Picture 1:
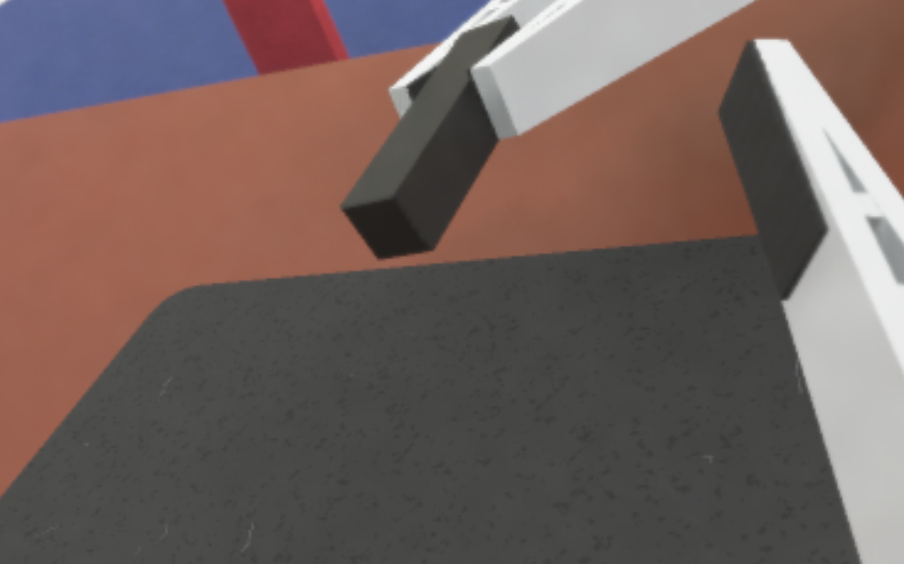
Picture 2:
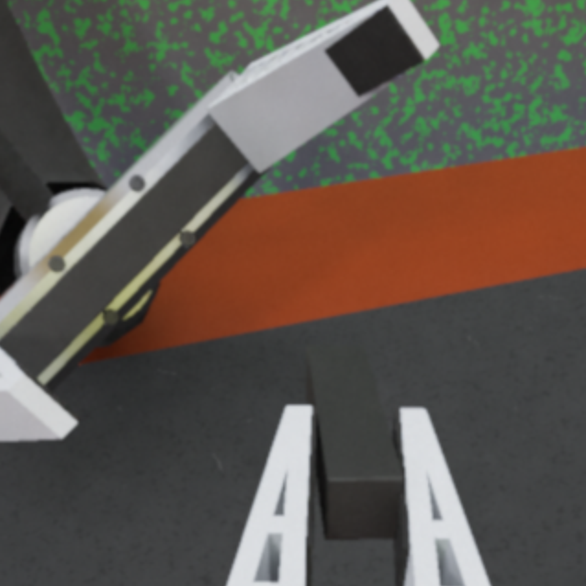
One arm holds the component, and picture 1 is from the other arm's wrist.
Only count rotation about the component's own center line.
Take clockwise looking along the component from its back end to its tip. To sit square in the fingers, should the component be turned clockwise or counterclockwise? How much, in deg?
Counterclockwise, 0.4°

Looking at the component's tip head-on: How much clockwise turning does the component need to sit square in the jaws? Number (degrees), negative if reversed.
0.4
